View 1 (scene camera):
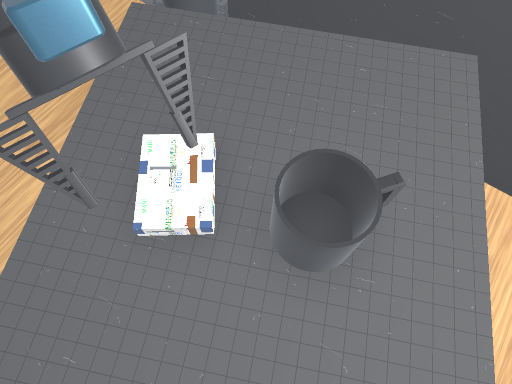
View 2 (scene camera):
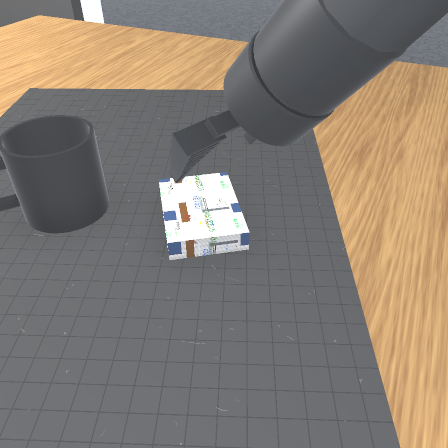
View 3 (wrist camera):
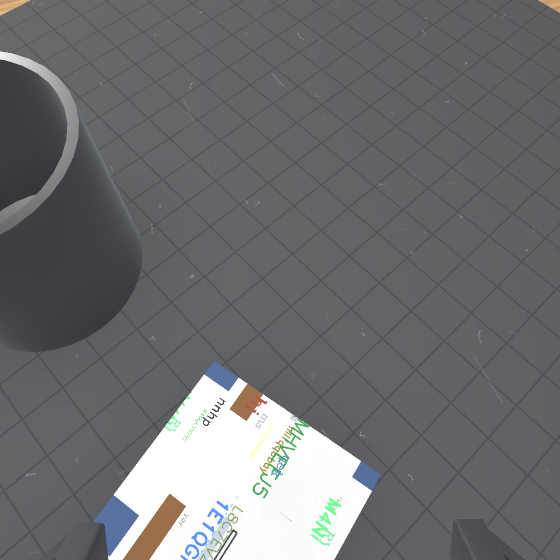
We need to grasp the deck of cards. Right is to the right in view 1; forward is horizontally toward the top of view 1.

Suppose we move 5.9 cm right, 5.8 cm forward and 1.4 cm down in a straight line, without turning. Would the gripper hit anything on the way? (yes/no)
no
